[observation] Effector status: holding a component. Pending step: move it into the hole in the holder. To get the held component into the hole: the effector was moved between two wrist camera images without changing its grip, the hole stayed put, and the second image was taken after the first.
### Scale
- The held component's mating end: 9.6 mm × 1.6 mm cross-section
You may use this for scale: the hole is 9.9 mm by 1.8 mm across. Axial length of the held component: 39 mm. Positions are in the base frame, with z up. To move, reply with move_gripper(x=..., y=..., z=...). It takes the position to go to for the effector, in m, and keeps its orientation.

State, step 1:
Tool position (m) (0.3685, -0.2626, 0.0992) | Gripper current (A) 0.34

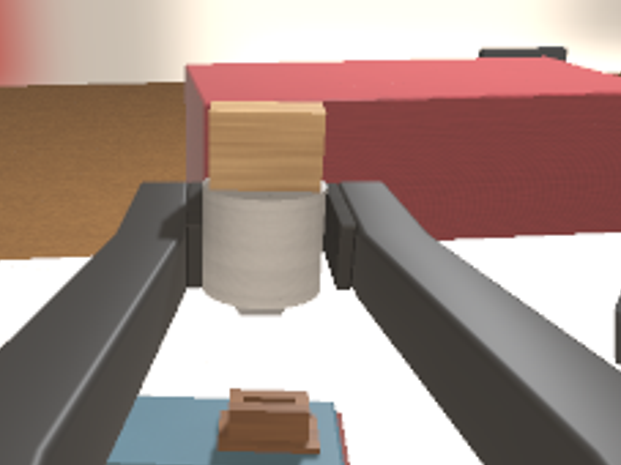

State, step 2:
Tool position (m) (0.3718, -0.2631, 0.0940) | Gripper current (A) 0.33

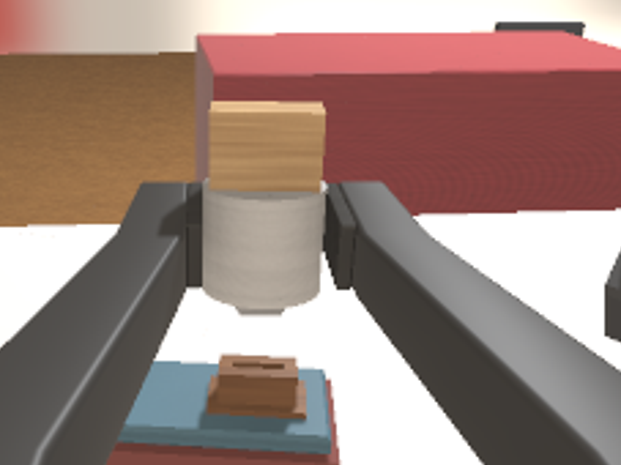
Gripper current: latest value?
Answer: 0.33 A

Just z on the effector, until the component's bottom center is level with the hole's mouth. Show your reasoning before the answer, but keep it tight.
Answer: Now at (0.3718, -0.2631, 0.0940)
Move by (0.0000, 0.0000, -0.0113)
x: 0.3718 + 0.0000 = 0.3718
y: -0.2631 + 0.0000 = -0.2631
z: 0.0940 - 0.0113 = 0.0827
=> move_gripper(x=0.3718, y=-0.2631, z=0.0827)

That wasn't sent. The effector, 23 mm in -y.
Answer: move_gripper(x=0.3718, y=-0.2861, z=0.0940)
